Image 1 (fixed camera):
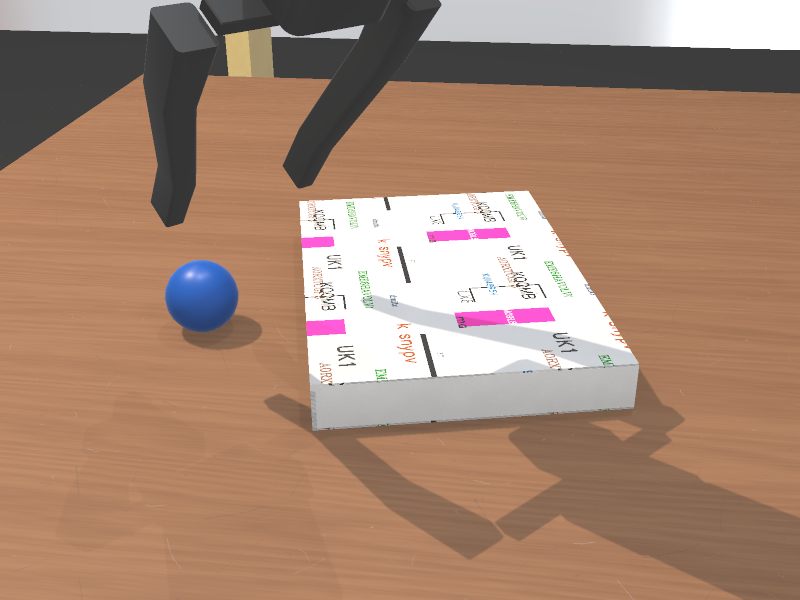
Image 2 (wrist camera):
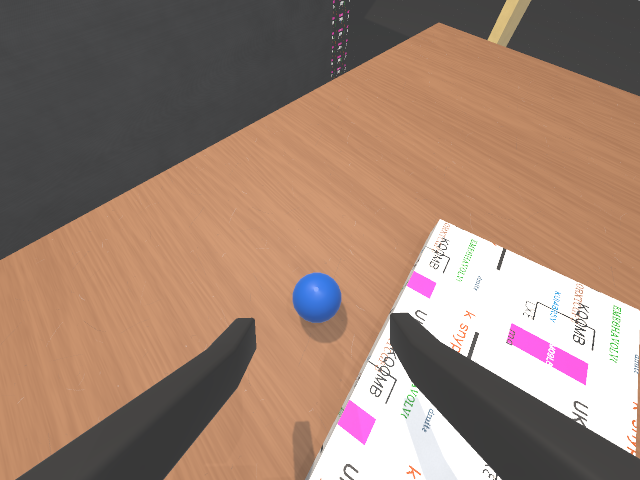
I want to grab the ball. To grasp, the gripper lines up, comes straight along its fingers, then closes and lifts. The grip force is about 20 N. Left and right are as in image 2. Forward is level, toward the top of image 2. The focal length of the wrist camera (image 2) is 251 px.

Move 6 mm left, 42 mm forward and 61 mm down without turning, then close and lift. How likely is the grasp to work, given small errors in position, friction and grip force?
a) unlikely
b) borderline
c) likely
c

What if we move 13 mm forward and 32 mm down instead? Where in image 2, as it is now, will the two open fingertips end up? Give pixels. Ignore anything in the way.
(271, 319) and (374, 316)

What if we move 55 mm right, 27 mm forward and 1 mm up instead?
(372, 276) and (493, 272)

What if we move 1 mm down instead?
(256, 334) and (389, 329)

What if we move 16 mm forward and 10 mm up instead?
(254, 293) and (390, 288)

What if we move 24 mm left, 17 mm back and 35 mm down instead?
(223, 377) and (335, 373)

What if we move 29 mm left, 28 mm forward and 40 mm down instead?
(232, 299) and (326, 296)
